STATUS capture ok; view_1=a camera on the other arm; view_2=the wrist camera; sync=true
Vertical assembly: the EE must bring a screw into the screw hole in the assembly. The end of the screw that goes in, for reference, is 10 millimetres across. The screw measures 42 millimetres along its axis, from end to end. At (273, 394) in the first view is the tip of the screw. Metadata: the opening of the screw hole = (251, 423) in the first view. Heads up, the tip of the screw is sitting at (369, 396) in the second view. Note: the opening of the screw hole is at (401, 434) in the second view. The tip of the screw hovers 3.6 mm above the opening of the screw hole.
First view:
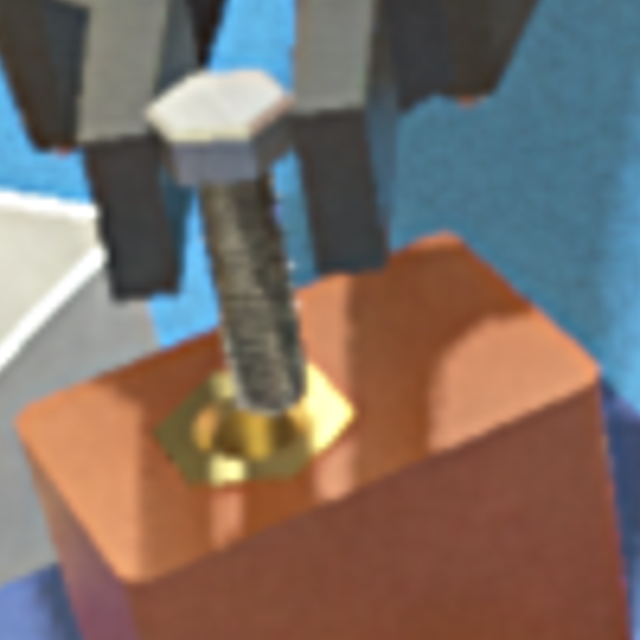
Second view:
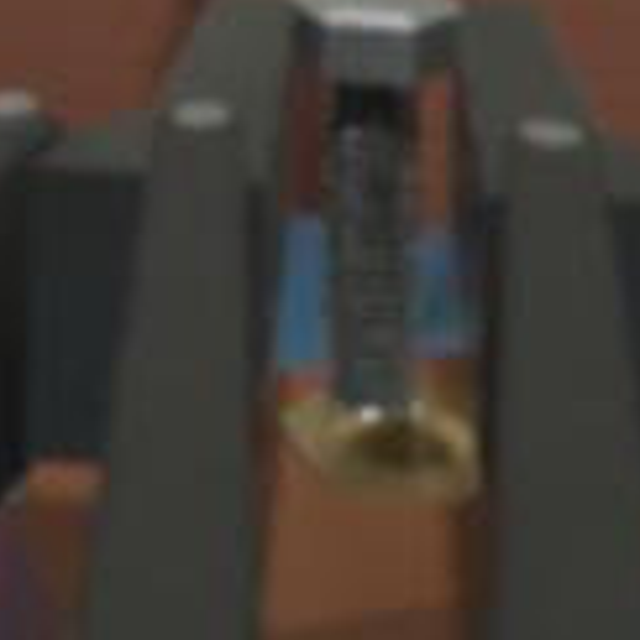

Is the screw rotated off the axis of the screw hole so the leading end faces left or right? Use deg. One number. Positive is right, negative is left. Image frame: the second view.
2
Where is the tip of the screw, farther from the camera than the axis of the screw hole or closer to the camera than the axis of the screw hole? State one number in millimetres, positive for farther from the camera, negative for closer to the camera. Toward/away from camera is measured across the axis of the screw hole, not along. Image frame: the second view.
-0.5
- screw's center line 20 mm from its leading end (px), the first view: (247, 257)
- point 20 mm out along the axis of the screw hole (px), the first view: (220, 292)
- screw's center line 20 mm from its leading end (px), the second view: (372, 202)
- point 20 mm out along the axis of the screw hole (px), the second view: (409, 235)
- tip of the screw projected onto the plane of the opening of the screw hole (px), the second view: (368, 432)
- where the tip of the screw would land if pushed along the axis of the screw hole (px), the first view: (278, 417)
